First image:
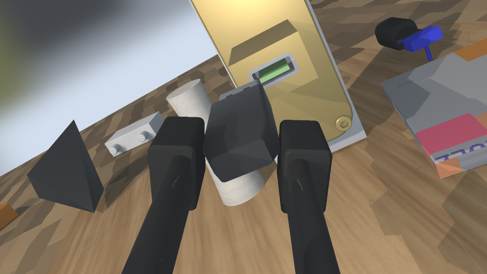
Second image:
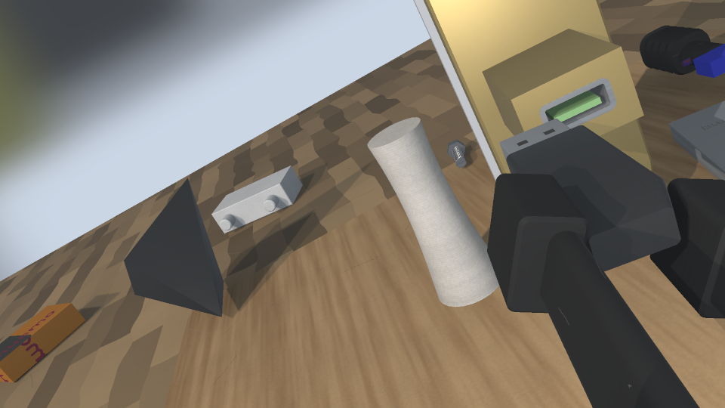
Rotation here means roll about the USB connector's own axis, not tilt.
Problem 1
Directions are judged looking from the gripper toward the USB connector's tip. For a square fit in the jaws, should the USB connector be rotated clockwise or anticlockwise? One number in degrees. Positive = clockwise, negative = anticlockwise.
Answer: 25
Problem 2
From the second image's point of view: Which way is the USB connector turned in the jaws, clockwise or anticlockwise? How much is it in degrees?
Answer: 25 degrees anticlockwise
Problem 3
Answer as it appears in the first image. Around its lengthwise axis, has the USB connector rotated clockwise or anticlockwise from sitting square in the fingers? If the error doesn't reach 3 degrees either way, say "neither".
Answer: anticlockwise
